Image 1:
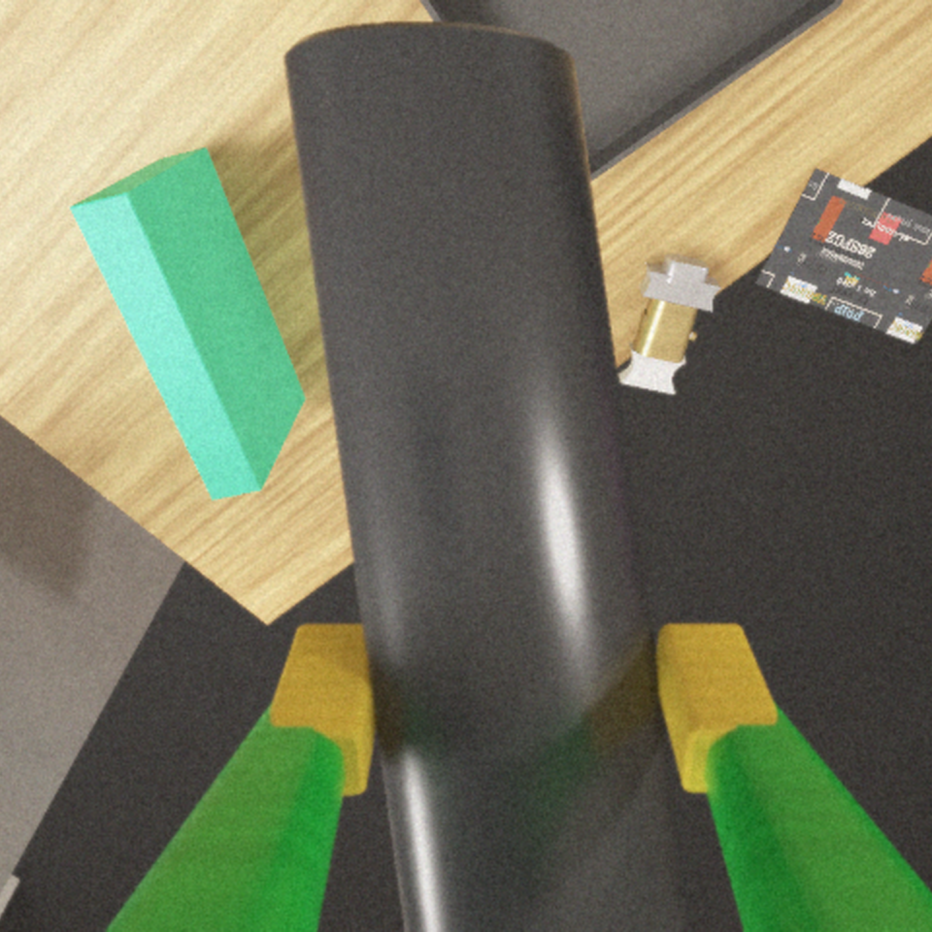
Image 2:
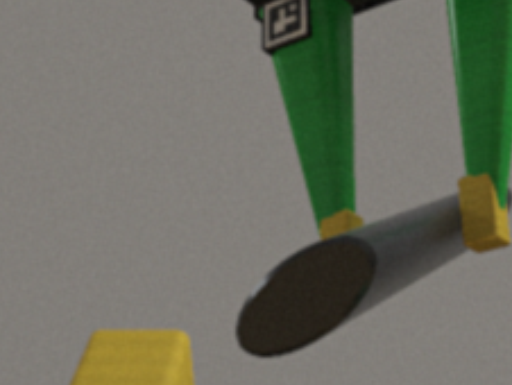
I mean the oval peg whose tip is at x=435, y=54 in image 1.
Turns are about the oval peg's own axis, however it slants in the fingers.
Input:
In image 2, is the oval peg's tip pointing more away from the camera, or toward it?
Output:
Toward
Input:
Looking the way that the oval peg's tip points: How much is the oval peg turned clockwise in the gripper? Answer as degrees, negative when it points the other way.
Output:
20.3
